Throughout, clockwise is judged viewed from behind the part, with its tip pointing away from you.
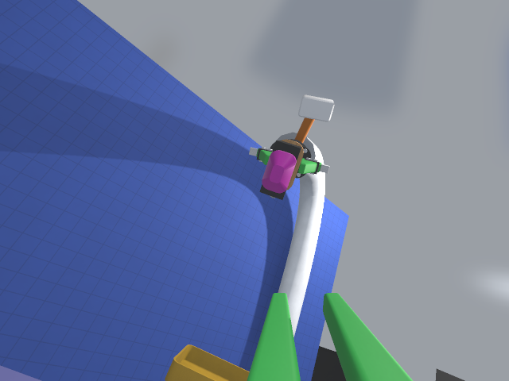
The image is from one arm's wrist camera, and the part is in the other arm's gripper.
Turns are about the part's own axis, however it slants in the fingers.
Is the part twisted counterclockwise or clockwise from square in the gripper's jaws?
Counterclockwise

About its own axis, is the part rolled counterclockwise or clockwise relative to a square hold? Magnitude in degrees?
5° counterclockwise
